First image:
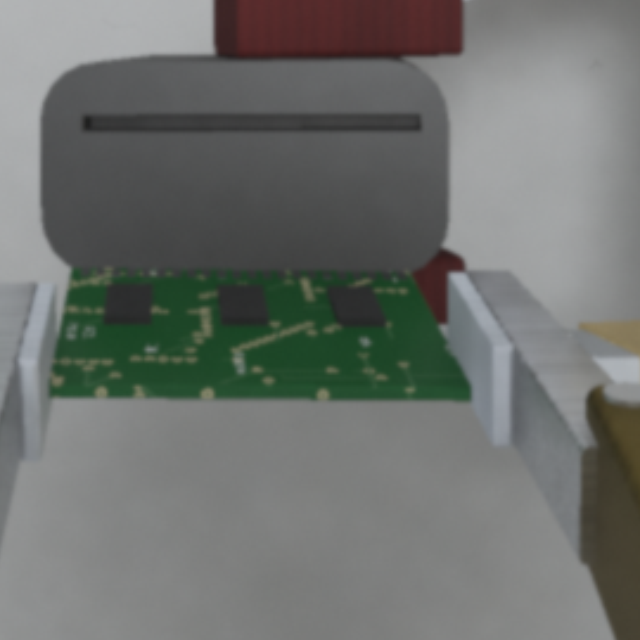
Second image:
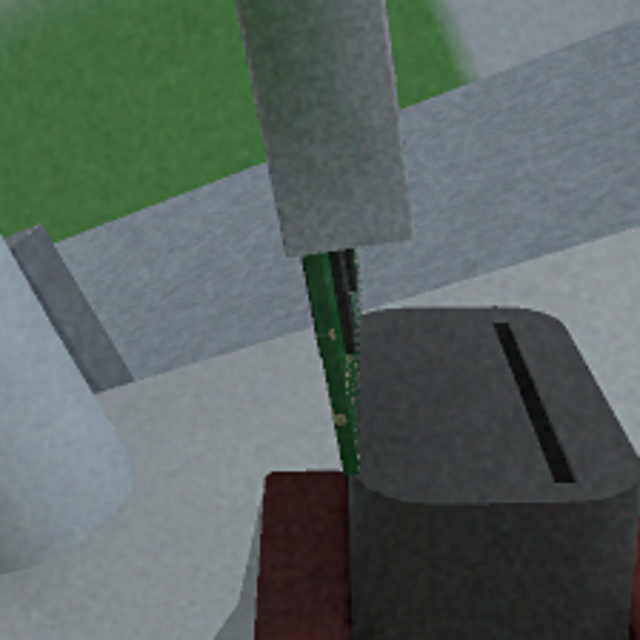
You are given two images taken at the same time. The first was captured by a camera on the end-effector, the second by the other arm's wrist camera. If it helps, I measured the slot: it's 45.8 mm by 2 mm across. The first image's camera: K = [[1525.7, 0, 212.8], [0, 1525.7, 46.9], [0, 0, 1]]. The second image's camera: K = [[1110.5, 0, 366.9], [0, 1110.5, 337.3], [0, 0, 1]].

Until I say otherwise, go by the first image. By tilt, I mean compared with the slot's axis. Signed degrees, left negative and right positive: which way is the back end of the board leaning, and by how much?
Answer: +7°
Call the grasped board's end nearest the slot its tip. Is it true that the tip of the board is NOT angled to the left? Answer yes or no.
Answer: no
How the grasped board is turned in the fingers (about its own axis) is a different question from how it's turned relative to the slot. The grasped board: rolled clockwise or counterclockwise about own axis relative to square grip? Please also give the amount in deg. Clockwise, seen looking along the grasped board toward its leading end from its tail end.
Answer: Clockwise, 2°
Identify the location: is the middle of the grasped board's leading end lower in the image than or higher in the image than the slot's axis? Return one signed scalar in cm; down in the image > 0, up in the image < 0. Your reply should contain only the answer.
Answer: 2.02
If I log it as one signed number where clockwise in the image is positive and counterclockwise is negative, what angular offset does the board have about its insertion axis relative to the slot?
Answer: 2°
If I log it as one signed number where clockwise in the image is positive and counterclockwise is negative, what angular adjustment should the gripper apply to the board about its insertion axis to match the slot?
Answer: -2°
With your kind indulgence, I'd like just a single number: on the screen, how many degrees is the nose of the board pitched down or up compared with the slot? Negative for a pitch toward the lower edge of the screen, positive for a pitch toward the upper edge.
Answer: +8°
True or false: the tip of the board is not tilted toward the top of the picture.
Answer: False
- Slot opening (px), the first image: (249, 122)
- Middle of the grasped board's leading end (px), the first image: (240, 275)
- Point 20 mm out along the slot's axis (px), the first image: (238, 132)
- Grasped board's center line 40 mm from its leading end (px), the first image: (259, 385)
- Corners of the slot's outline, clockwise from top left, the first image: (83, 116), (419, 114), (419, 129), (83, 130)
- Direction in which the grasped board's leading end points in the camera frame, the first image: [-0.03, -0.15, 0.99]
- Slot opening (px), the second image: (527, 388)
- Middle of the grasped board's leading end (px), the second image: (353, 361)
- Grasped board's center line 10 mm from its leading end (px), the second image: (340, 284)
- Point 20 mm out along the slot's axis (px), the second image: (535, 221)
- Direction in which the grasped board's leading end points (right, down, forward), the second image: [0.14, 0.87, 0.47]
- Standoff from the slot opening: 0.32 cm
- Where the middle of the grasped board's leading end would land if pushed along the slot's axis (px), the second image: (354, 386)
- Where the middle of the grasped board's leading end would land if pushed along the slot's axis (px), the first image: (242, 271)
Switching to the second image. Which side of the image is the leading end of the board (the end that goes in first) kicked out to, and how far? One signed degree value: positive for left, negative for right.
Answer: -7°
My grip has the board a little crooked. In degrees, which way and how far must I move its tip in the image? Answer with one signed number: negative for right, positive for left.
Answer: 7°
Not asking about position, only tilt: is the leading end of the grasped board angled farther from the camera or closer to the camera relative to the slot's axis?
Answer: Farther
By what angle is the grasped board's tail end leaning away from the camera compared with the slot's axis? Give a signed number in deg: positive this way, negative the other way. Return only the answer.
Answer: -8
